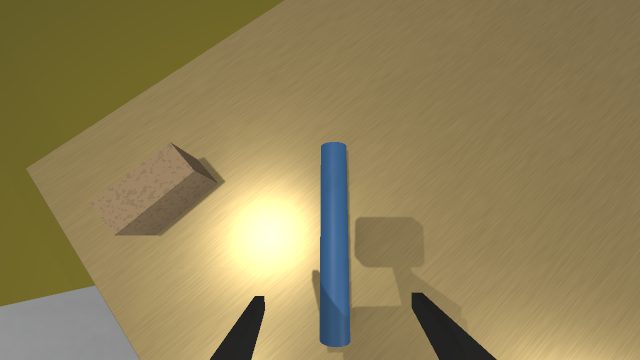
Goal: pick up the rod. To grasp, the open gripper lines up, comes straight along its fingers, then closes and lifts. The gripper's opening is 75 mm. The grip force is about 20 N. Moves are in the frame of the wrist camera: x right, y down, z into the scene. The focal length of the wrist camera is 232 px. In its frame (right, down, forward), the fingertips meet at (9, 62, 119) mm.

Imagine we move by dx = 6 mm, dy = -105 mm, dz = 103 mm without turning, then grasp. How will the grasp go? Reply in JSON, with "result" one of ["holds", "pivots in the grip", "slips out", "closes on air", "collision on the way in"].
{"result": "closes on air"}

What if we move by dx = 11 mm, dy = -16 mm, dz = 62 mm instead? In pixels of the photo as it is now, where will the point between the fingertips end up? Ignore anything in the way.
(346, 238)

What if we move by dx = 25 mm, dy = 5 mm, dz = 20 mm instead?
(378, 292)

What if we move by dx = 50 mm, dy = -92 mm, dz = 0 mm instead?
(436, 121)
